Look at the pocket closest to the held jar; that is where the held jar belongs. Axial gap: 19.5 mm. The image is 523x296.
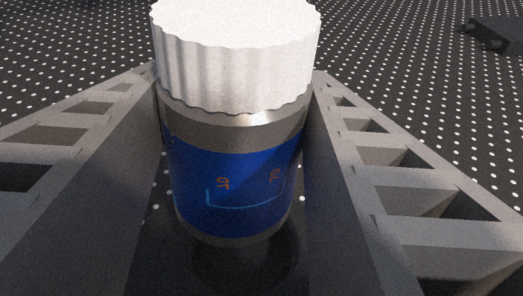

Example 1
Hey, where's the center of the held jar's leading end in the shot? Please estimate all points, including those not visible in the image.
(233, 199)
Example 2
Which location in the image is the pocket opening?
(242, 240)
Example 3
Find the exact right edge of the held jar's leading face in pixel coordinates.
(282, 200)
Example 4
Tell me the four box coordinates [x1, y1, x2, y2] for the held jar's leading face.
[182, 162, 282, 244]
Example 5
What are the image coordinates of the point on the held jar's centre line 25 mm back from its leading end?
(234, 131)
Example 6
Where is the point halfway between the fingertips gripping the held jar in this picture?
(238, 84)
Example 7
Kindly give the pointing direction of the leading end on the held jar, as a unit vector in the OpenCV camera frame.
[-0.06, 0.78, 0.62]
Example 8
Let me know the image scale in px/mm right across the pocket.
3.2
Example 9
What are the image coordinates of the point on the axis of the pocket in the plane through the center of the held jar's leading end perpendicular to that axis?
(244, 201)
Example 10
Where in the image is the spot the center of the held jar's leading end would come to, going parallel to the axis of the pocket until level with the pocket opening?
(232, 238)
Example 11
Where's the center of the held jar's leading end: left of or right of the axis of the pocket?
left
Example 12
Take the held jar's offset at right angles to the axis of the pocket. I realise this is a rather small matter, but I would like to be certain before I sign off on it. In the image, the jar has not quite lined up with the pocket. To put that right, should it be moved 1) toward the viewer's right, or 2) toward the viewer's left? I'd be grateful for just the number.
1
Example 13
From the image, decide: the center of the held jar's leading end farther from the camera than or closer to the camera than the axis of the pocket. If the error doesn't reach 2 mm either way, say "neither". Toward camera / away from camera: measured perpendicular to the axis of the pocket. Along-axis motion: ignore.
neither
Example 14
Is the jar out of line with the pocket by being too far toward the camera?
No
